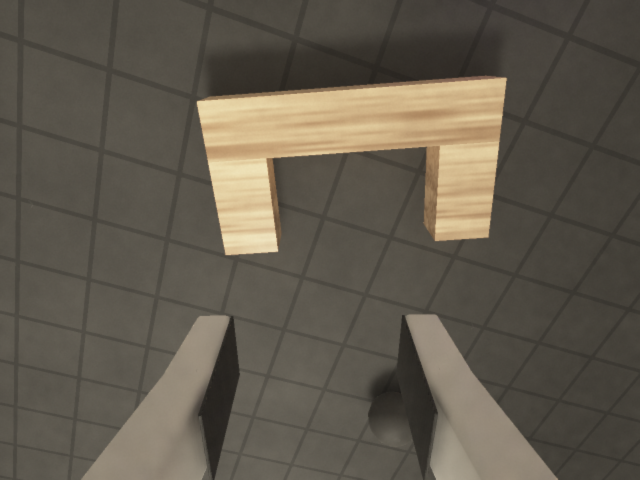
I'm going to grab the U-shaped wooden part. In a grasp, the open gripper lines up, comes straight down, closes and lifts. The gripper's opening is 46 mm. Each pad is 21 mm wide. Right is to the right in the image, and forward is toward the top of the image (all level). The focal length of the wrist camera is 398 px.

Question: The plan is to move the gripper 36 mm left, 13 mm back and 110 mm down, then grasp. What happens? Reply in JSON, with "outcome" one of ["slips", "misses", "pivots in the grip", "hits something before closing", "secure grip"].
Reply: {"outcome": "secure grip"}
